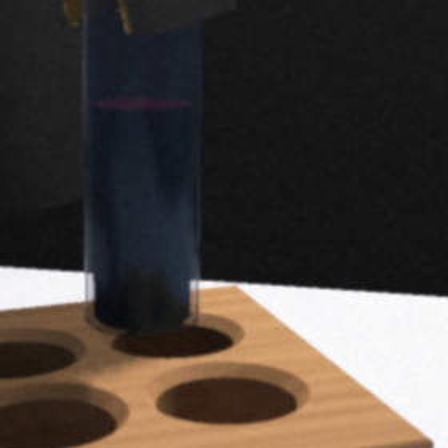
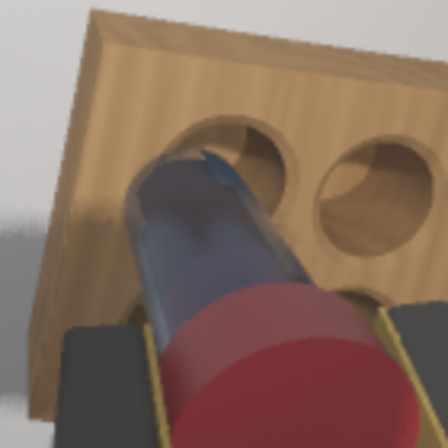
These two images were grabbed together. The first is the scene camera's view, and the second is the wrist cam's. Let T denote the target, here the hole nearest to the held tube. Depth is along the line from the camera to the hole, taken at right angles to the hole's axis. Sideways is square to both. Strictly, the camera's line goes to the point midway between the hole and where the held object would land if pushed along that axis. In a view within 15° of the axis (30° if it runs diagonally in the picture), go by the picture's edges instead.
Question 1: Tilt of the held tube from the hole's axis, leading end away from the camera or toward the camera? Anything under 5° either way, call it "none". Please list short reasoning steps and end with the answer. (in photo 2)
Leading end at (184, 205)
50 mm back along its center line: (244, 337)
If it were straight, that would be at (246, 349)
The difference has a component of 11.7 px toward the camera
At about 6.58 px/mm, that's 11.7 / 6.58 = 1.8 mm
Its back end leans asin(1.8 / 50) = 2° that way, so its leading end points away from the camera
Answer: none
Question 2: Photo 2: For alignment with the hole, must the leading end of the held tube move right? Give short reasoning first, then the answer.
Leading end at (184, 205), hole at (225, 188)
Gap along the axis ≈ 0.5 mm
Pushed straight in, it lands at (184, 204)
Its miss has a component of 44.5 px left
Scale that way ≈ 5.8 px/mm
Offset = 44.5 / 5.8 = 7.7 mm
Answer: Yes
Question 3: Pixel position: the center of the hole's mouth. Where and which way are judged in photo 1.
(172, 333)
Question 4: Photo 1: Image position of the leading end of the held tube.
(141, 322)
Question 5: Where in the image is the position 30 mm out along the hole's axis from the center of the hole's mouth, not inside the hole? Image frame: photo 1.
(167, 174)
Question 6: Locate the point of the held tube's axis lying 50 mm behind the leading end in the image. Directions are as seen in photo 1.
(141, 59)
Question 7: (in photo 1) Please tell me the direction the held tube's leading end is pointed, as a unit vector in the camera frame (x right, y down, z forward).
[0.00, 0.99, 0.12]
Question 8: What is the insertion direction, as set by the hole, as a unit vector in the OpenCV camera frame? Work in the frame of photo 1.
[0.03, 0.99, 0.14]
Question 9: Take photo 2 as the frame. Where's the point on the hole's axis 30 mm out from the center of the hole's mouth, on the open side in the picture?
(266, 259)
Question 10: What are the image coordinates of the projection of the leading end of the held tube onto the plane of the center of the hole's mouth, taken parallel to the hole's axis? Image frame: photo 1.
(141, 324)
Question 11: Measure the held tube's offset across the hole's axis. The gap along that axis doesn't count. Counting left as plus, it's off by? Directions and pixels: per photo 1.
5.6 mm
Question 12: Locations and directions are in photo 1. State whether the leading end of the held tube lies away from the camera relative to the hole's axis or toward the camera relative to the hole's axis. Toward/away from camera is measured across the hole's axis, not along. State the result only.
Away
